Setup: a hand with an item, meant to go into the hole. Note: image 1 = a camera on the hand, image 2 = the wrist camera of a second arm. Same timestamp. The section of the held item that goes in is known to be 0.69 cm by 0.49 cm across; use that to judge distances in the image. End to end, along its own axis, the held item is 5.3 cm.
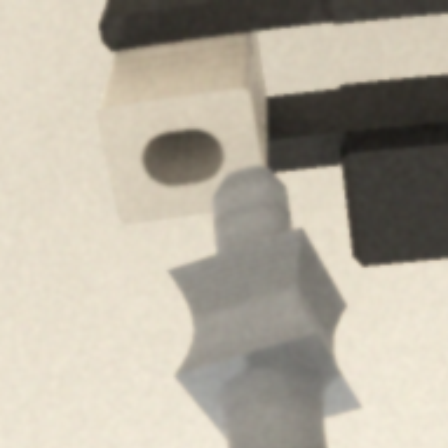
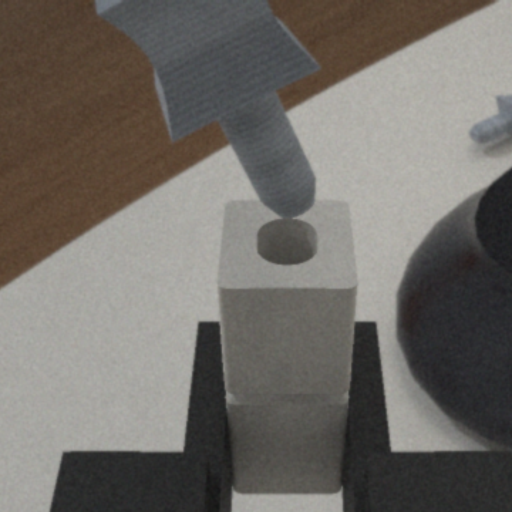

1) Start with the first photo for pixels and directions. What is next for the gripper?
Swing the item's rear end 7° to the left and 21° nearer to the camera, pivoting on its tip. Roll it 14° clockwise, as seen from its rear end. Shift the item 6.1 mm to the left and 1.9 mm further from the camera. Then slide it straight in.
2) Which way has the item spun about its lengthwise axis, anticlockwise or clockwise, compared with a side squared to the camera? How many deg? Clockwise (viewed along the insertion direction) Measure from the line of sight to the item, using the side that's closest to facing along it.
anticlockwise, 17°
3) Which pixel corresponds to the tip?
(247, 180)
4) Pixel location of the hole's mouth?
(182, 157)
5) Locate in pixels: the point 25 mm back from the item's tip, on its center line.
(272, 408)
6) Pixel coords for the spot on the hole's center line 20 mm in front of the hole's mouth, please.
(171, 253)
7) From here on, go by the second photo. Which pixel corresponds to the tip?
(294, 201)
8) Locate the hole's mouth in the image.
(287, 240)
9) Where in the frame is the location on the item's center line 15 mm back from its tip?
(218, 50)
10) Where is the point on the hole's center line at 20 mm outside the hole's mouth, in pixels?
(287, 46)
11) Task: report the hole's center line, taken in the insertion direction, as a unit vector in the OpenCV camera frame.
[0.00, 0.68, 0.73]
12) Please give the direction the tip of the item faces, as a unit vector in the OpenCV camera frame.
[0.38, 0.60, 0.70]
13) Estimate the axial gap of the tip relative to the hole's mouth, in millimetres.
8.6 mm
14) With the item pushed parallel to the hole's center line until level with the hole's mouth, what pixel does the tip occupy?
(293, 281)
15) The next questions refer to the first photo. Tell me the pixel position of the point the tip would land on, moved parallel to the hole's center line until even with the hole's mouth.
(248, 143)
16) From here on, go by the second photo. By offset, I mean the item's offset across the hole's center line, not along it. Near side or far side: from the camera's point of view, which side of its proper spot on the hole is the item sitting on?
Near side
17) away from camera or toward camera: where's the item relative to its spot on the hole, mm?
toward camera, 6.4 mm
